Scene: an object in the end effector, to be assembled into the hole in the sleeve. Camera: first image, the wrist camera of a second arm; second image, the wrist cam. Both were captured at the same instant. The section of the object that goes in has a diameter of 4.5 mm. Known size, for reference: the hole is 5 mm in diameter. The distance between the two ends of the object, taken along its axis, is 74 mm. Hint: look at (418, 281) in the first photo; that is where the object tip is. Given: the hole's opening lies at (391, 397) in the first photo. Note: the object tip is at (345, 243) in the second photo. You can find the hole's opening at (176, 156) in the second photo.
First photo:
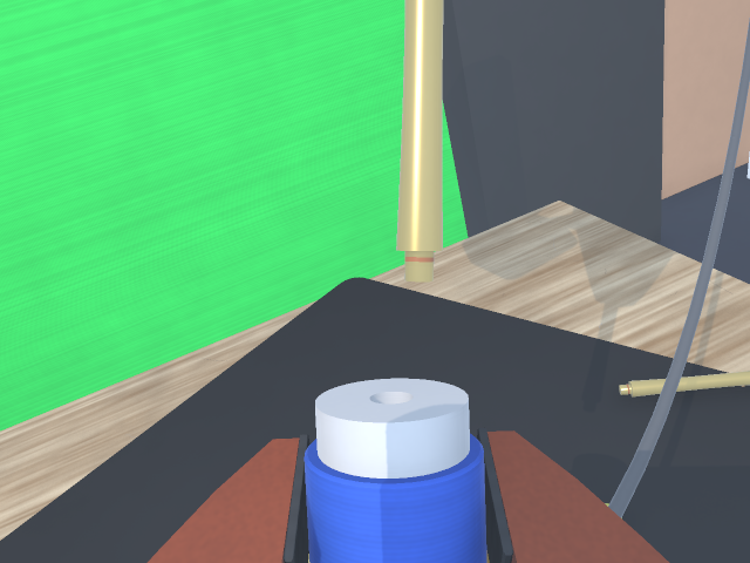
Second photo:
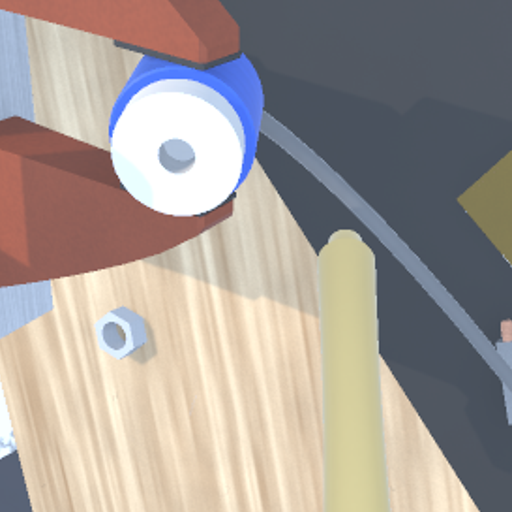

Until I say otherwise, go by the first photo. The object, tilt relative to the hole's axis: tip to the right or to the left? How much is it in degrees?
3.2 degrees left
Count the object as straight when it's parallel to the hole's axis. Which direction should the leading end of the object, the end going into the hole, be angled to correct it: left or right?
right
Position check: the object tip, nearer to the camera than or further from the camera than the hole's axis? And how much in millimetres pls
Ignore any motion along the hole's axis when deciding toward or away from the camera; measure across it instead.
23 mm further
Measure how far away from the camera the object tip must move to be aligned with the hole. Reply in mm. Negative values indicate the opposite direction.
-23
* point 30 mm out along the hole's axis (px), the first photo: (380, 132)
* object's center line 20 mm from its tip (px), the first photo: (421, 150)
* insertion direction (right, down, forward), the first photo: [0.04, 1.00, 0.07]
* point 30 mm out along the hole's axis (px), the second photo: (136, 265)
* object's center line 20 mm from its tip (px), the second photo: (349, 338)
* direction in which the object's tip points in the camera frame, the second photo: [-0.02, -0.60, 0.80]
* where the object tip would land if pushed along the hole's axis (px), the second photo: (343, 204)
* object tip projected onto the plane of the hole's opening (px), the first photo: (421, 354)
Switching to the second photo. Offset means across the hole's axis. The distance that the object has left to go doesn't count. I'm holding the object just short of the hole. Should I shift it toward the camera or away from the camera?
I should shift it toward the camera.
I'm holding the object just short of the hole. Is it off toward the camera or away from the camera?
It's off away from the camera.
